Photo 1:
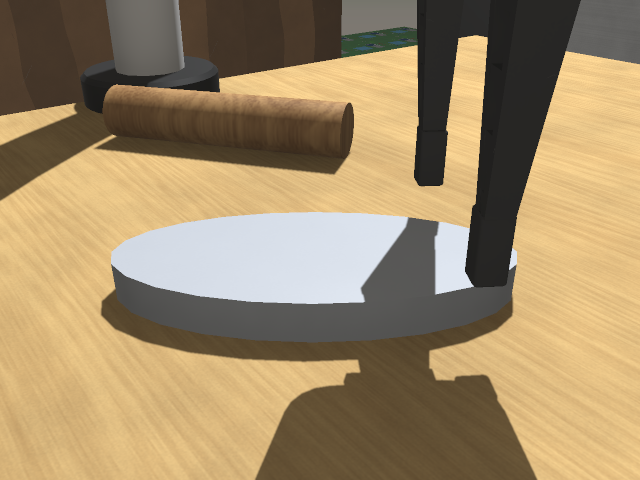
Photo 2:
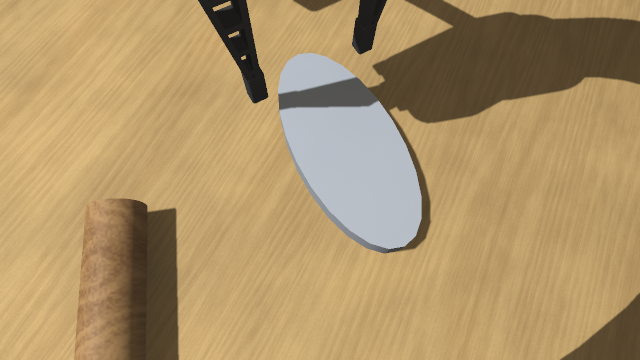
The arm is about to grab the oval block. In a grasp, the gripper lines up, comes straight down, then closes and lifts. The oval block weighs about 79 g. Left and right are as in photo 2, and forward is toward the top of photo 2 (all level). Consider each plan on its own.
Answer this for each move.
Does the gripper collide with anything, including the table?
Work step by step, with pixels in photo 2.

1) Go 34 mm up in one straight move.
Path of the gripper's tip: (311, 70) to (311, 25)
Height above the table: 24 mm to 58 mm
Nothing is in the way.
Answer: No

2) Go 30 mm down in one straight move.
Path of the gripper's tip: (311, 70) to (311, 99)
Height above the table: 24 mm to -6 mm
After 24 mm, a finger hits the table at (359, 66).
Answer: Yes
